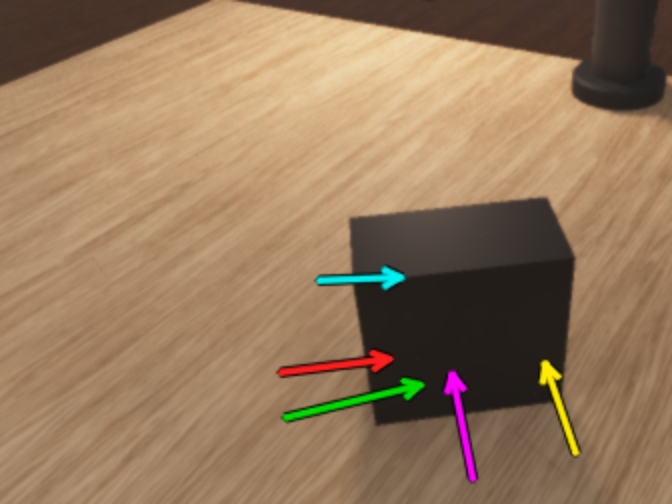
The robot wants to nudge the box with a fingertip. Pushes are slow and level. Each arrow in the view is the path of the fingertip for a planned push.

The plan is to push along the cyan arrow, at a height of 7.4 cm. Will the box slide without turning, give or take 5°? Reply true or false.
true

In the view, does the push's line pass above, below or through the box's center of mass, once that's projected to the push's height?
Through it

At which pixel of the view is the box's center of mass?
(459, 313)

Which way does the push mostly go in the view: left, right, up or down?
right

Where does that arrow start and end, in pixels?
From (319, 280) to (400, 277)
